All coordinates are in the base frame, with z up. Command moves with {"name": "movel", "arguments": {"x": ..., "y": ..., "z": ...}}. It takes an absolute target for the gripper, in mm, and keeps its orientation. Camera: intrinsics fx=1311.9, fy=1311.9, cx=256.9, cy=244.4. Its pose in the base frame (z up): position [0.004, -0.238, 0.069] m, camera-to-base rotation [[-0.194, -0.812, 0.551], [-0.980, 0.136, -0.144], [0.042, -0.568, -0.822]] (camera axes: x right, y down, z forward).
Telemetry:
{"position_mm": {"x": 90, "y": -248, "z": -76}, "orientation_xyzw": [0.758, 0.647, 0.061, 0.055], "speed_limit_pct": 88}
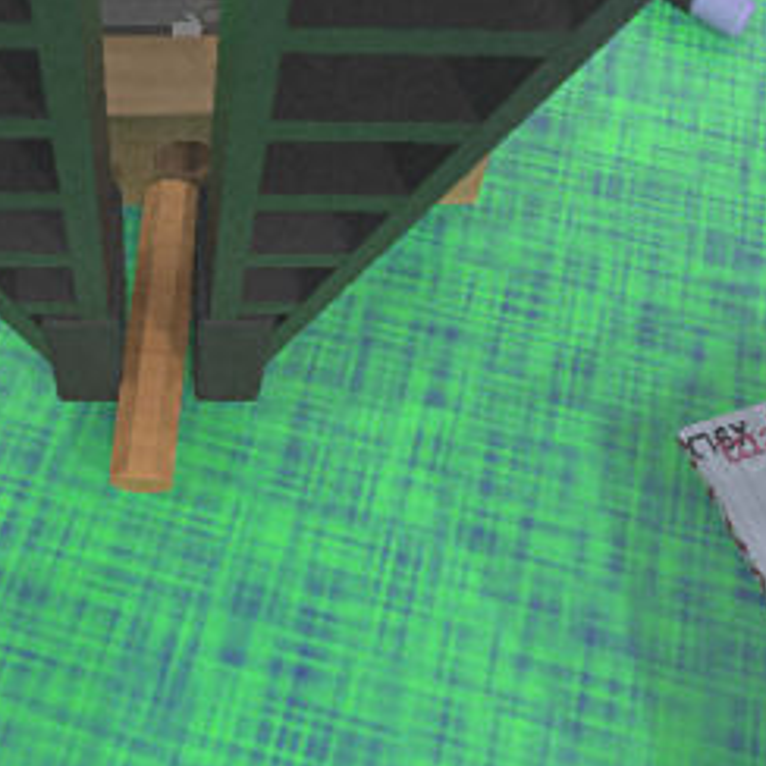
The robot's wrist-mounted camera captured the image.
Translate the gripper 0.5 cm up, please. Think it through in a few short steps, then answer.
Now at {"x": 90, "y": -248, "z": -76}
Move by {"x": 0, "y": 0, "z": 5}
x: 90 + 0 = 90
y: -248 + 0 = -248
z: -76 + 5 = -71
Answer: {"name": "movel", "arguments": {"x": 90, "y": -248, "z": -71}}
